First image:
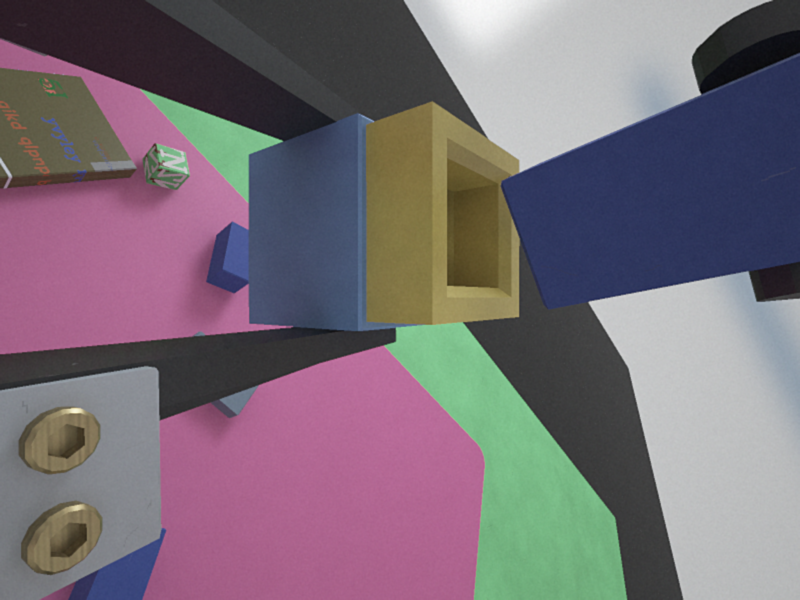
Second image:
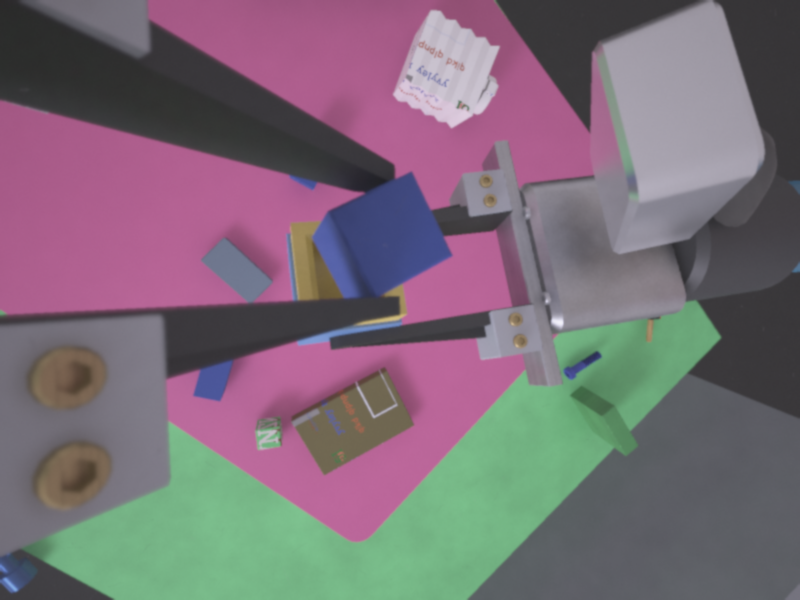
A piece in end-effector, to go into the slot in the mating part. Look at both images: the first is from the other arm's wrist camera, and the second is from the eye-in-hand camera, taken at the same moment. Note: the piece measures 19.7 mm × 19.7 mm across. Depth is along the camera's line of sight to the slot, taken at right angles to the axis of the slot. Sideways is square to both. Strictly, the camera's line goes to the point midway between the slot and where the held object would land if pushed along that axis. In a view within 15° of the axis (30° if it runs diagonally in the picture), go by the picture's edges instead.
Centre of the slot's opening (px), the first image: (483, 228)
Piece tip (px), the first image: (539, 231)
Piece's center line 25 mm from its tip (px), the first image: (735, 169)
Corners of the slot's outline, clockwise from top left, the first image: (453, 153), (507, 182), (507, 287), (453, 285)
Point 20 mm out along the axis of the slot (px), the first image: (605, 214)
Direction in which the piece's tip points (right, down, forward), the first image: [-0.75, 0.20, 0.62]
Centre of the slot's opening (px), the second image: (349, 268)
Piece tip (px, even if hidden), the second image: (357, 253)
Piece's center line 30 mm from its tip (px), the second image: (382, 239)
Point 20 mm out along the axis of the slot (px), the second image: (358, 249)
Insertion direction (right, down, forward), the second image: [-0.23, 0.19, 0.95]
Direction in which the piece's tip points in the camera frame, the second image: [-0.29, -0.01, 0.96]
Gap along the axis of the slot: 11 mm
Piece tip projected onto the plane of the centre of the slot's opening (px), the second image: (353, 263)
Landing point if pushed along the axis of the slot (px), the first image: (479, 237)
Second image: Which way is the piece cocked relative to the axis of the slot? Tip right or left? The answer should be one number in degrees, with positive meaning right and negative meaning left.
-7.4
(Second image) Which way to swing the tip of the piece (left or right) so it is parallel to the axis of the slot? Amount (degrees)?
Right, 7.4°
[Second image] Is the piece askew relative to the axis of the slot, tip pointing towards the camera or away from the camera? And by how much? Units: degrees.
Away, 9.4°
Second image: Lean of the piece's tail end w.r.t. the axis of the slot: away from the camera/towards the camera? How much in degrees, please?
Towards, 9.4°
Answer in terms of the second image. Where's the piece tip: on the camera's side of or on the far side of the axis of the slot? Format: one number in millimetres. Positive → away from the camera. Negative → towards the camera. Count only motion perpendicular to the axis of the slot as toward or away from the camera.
2
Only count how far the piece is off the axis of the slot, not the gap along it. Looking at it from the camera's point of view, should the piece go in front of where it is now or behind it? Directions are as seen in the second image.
front
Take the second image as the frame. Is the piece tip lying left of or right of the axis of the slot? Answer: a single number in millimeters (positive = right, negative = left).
0
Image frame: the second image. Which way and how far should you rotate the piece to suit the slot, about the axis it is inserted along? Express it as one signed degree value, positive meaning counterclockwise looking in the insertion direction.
-22.3°
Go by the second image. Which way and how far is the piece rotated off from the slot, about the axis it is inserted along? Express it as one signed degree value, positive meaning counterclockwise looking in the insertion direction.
+22.3°
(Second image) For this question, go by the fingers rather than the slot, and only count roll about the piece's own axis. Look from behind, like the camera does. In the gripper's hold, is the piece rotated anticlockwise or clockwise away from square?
It's rotated anticlockwise by 26.0 degrees.
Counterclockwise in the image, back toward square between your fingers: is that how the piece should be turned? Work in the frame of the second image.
No
